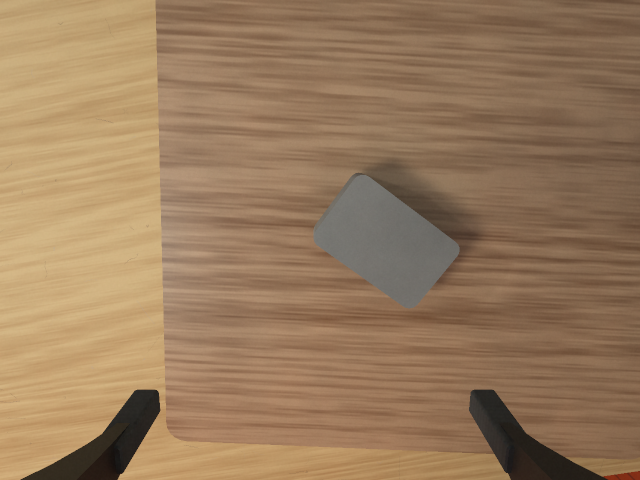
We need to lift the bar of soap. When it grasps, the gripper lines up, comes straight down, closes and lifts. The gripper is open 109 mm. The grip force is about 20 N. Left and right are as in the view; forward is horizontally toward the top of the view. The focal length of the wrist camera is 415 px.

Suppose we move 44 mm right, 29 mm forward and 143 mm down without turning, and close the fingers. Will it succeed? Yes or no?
Yes

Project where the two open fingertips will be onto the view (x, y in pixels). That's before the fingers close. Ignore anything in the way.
(300, 237) and (461, 237)

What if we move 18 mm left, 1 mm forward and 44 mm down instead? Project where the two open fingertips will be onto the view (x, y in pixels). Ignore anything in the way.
(156, 340) and (395, 341)

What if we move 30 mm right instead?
(246, 400) and (554, 400)

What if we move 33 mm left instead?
(65, 401) and (376, 401)
